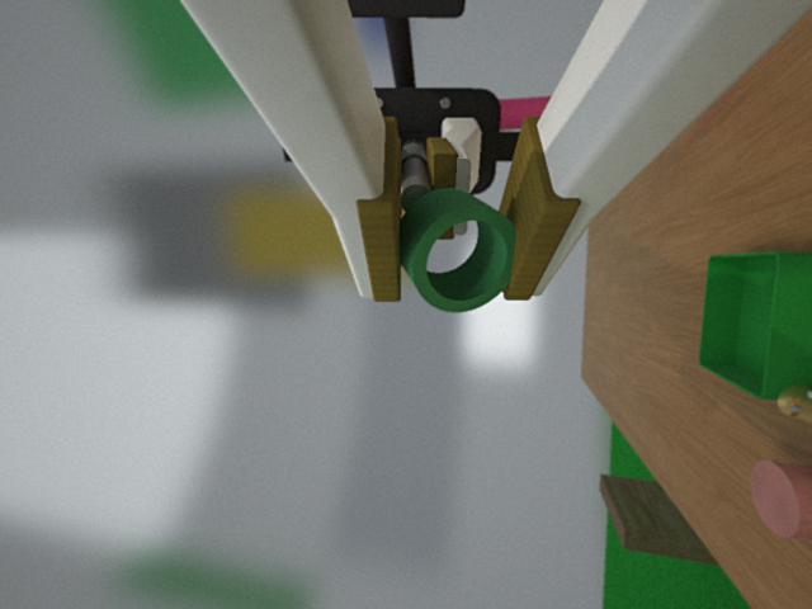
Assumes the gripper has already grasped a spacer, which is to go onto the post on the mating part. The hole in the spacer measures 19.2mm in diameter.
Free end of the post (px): [416, 200]
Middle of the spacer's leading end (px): [443, 238]
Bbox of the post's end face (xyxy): [400, 184, 432, 216]
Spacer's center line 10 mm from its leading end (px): [457, 252]
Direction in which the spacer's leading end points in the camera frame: [-0.28, -0.48, 0.83]
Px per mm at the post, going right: 3.9
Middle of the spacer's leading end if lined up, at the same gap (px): [416, 204]
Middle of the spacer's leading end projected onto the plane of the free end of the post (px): [442, 233]

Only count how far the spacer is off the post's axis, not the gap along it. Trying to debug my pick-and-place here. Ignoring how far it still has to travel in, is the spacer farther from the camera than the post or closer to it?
Farther

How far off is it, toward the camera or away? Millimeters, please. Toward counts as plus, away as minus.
-9.8 mm

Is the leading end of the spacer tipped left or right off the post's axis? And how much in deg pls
Left, 14.5 degrees

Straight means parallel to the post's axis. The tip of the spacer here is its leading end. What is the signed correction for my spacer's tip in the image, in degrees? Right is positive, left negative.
14.5°

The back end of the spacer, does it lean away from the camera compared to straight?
Yes
